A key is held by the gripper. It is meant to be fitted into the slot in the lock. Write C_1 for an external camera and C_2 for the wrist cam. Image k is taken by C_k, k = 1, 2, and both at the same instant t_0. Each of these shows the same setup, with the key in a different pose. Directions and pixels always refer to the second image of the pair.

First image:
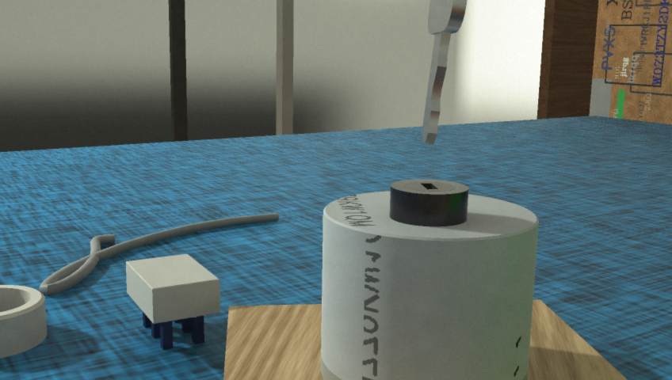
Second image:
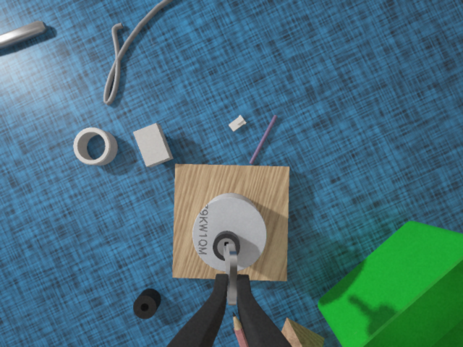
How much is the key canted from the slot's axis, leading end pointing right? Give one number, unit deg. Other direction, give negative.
-6
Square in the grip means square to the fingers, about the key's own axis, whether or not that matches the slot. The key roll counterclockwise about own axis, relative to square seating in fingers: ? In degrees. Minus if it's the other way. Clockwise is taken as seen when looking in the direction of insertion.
0
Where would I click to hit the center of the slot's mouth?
(226, 247)

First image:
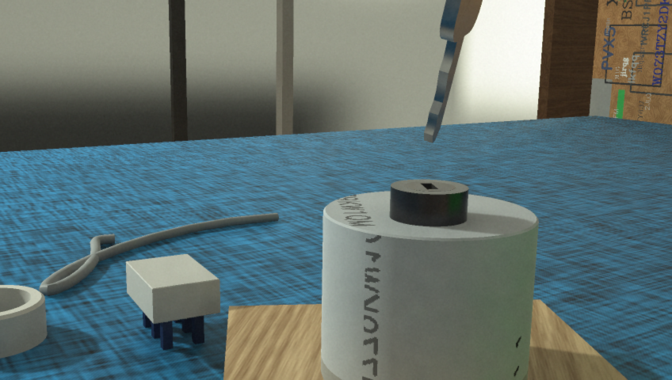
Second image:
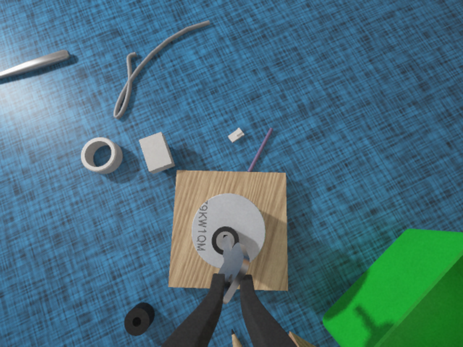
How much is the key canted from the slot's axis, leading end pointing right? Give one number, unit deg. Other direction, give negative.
-7
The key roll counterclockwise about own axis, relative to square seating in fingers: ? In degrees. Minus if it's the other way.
-29
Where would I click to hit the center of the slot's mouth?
(225, 240)
